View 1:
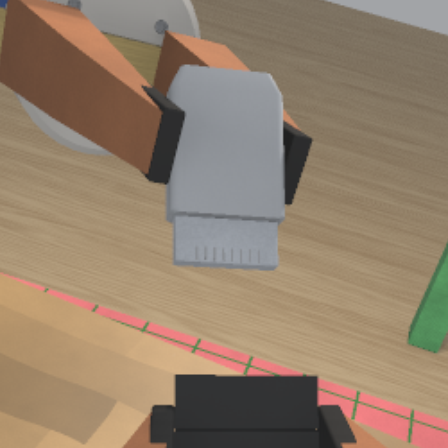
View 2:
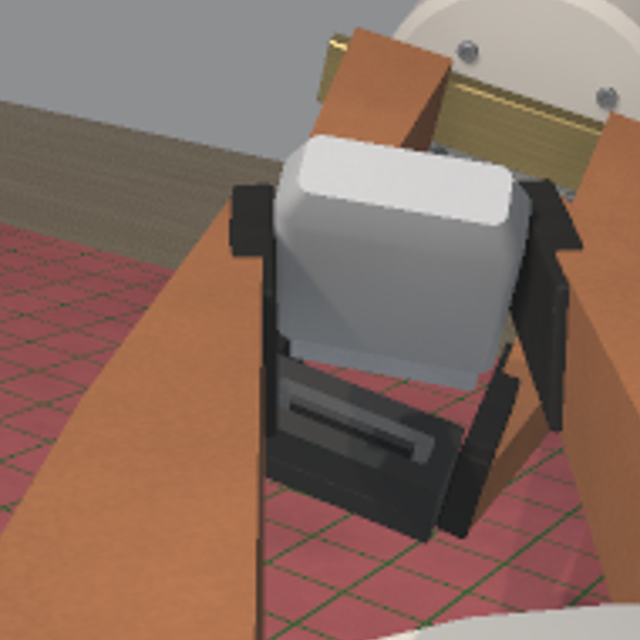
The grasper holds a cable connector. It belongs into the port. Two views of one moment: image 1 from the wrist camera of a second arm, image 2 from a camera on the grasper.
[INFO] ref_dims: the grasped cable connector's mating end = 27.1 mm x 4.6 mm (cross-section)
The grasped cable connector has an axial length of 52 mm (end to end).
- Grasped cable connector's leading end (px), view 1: (225,265)
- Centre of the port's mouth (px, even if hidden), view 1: (244,378)
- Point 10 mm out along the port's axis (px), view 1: (244,338)
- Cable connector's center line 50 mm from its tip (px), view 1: (223,83)
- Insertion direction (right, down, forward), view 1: [0.00, 1.00, -0.09]
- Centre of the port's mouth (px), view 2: (351,420)
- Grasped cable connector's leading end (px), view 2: (384,360)
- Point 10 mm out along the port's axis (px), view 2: (354,393)
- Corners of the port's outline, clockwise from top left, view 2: (280,376), (436,438), (425,465), (268,402)
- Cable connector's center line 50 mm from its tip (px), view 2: (404,187)
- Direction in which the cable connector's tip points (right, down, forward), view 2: [0.01, 0.51, 0.86]
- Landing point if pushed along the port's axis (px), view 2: (374,441)
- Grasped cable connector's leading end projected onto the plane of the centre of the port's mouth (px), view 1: (225,378)
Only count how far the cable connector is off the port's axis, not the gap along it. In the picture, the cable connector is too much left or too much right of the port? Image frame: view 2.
Too much right
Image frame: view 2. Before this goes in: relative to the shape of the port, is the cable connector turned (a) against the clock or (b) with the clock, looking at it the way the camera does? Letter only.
a
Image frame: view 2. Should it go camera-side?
No.
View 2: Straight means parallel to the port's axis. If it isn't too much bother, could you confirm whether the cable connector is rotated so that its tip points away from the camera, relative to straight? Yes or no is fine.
Yes
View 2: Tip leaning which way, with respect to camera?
Away from the camera.
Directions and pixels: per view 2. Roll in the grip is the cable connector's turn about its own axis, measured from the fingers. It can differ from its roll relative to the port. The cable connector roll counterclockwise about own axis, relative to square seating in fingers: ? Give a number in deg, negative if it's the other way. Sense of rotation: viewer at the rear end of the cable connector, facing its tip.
-13
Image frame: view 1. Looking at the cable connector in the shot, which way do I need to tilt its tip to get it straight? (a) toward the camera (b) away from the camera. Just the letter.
b
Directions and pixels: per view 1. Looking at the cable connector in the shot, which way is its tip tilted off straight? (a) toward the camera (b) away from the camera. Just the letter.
a
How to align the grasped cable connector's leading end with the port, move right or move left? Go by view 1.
Right
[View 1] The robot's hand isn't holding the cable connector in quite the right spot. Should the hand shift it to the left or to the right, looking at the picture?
It should shift it to the right.
